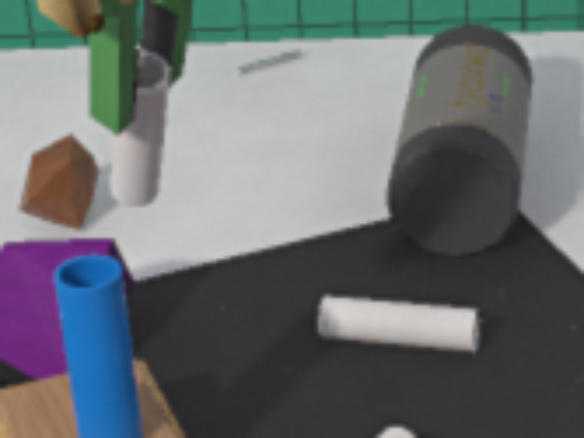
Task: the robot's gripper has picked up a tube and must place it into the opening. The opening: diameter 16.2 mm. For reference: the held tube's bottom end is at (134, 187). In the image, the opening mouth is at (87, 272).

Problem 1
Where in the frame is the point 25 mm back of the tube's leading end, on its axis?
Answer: (138, 134)
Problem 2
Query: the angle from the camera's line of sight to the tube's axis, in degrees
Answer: 35
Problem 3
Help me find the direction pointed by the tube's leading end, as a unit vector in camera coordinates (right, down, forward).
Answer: [-0.07, 0.53, 0.85]
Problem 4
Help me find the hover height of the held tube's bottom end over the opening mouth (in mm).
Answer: 13.3
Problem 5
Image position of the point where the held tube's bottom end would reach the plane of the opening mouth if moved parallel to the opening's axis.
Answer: (139, 228)
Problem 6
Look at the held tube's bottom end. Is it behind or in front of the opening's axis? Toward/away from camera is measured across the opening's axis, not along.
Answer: behind
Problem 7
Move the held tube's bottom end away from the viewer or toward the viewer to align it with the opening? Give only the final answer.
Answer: toward
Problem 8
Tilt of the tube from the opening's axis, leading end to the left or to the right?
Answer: left
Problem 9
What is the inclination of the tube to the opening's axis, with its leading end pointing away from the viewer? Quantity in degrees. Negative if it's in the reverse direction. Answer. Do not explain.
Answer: 27
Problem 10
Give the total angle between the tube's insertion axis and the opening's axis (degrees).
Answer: 28
